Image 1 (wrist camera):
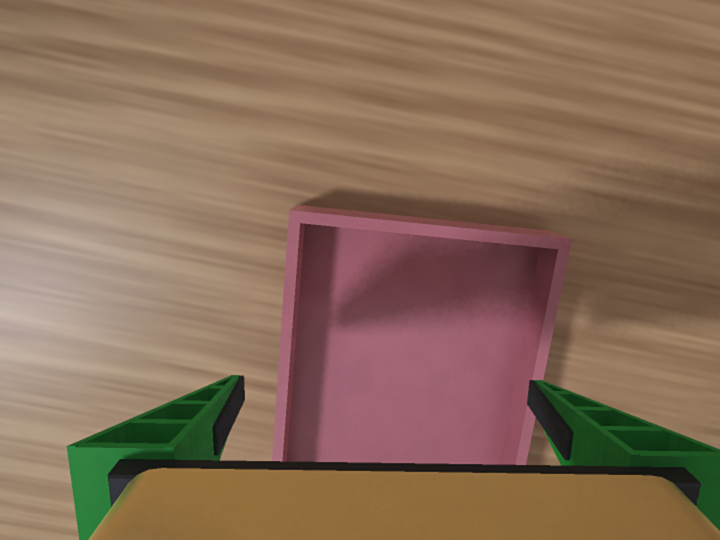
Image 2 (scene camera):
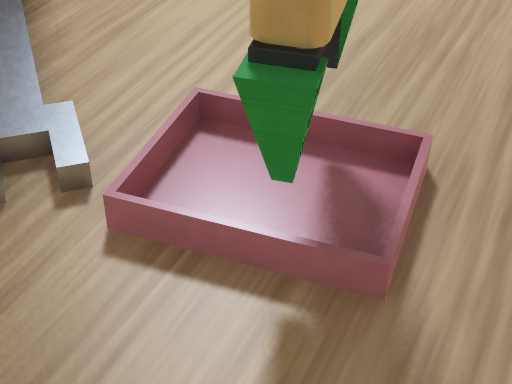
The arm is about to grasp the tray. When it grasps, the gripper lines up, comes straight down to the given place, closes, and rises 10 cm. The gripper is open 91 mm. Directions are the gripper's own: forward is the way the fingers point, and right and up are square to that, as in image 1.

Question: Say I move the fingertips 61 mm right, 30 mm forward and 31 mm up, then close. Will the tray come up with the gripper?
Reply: Yes.
